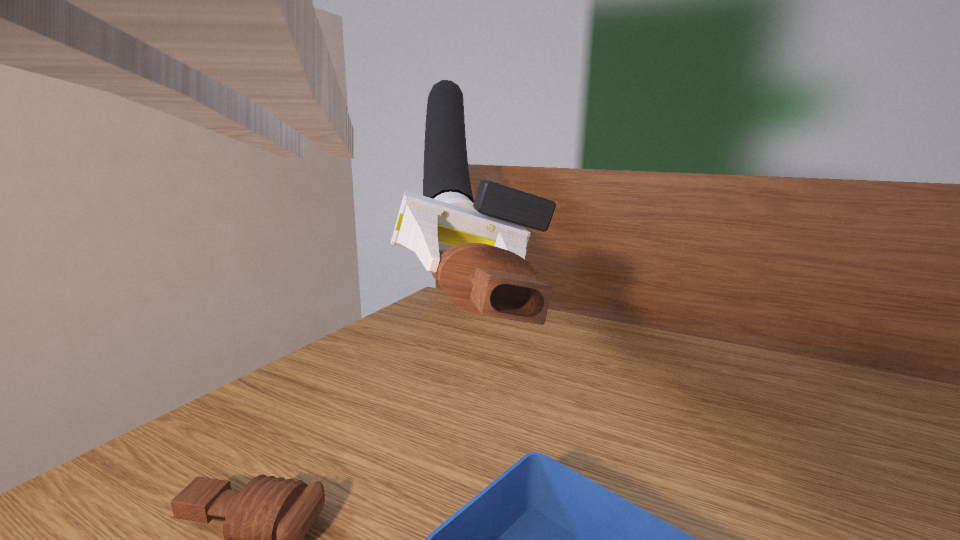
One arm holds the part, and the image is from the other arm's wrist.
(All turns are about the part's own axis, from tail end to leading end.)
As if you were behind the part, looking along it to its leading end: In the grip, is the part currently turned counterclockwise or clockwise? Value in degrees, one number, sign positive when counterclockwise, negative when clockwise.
-4.8
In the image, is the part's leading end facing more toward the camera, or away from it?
toward
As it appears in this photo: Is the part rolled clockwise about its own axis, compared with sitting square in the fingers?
no
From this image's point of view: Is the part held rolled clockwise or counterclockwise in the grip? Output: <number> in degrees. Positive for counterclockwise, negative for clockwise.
4.8
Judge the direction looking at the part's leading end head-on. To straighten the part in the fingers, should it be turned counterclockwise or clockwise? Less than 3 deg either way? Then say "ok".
clockwise
